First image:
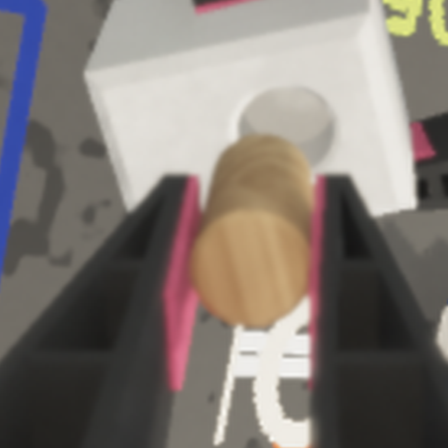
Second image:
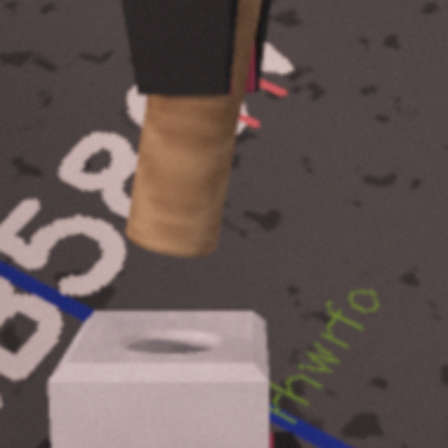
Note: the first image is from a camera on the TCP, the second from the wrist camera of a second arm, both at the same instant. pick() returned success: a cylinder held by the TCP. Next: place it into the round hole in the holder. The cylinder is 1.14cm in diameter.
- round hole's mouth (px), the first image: (285, 134)
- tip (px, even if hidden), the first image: (261, 181)
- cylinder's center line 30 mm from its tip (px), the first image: (253, 255)
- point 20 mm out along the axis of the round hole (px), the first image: (277, 208)
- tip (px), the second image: (170, 245)
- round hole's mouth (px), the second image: (171, 341)
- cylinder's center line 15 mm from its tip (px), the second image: (190, 124)
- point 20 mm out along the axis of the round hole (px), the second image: (168, 179)
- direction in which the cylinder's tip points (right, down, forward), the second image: [-0.19, 0.91, 0.37]
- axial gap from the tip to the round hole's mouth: 11.8 mm
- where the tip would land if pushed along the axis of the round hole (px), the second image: (172, 337)
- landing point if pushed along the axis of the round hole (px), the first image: (267, 139)

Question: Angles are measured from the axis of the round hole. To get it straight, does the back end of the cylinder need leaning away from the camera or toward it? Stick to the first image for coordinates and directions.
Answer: Away from the camera

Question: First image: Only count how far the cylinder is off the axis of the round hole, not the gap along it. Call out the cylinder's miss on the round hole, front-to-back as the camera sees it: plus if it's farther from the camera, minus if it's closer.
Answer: +0.8 mm

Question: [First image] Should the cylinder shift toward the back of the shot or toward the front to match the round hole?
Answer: Toward the front

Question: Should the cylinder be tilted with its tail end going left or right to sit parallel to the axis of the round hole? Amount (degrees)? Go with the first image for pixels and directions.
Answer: 0 deg

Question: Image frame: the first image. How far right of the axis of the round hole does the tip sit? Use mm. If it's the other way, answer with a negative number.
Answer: -2.1

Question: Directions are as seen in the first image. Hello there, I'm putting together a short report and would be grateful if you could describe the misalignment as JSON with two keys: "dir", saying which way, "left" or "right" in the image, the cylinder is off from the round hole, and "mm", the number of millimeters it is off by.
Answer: {"dir": "left", "mm": 2.1}

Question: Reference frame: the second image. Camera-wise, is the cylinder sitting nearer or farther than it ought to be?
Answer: farther

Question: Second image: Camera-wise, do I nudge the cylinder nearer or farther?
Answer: nearer
